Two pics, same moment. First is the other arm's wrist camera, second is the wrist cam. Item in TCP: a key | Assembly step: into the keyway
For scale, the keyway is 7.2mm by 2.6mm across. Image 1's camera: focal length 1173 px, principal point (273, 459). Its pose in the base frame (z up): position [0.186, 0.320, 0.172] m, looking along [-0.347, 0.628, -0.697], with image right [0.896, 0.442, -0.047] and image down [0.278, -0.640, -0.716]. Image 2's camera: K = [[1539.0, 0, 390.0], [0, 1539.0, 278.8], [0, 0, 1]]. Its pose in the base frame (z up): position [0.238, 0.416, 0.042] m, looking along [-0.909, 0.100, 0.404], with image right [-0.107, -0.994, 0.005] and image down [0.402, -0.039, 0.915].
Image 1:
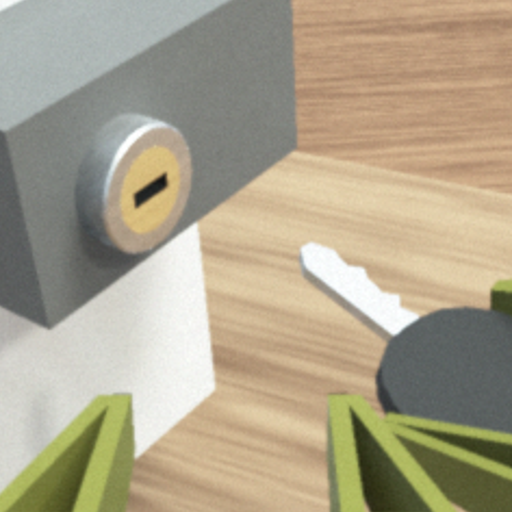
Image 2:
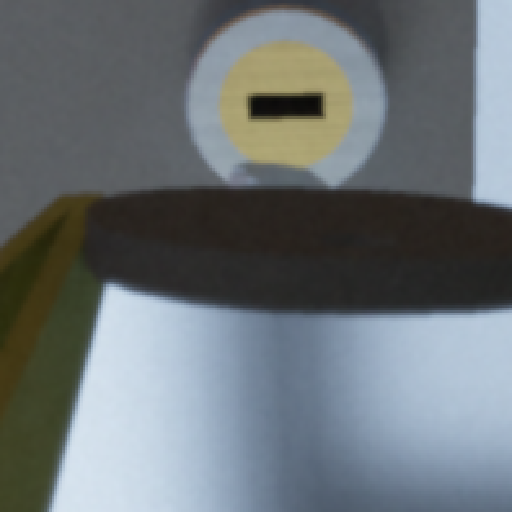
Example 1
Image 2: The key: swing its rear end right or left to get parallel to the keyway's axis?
Left

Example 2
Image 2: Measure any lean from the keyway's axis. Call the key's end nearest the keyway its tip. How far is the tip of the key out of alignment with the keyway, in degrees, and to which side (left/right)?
8 degrees, left

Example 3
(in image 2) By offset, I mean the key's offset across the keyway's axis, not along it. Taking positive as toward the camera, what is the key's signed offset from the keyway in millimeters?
+2.3 mm

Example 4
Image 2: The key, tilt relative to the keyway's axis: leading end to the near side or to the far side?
Far side

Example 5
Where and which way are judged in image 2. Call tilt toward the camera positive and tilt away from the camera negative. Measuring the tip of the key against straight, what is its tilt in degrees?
-13°

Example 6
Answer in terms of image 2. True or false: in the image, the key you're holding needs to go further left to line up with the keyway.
False

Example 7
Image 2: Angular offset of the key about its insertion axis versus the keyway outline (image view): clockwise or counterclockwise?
clockwise
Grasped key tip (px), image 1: (304, 250)
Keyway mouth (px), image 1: (150, 190)
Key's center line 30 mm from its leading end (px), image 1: (475, 382)
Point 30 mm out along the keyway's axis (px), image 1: (324, 256)
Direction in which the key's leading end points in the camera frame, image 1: [-0.70, -0.61, 0.36]
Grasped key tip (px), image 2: (259, 174)
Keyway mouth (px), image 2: (286, 106)
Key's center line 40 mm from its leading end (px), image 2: (354, 265)
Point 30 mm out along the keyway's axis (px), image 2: (291, 225)
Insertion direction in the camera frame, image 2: [-0.08, -0.40, 0.91]
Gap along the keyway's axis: 25.0 mm
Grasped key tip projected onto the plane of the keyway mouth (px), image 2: (259, 82)
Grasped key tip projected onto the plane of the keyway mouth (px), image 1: (163, 197)
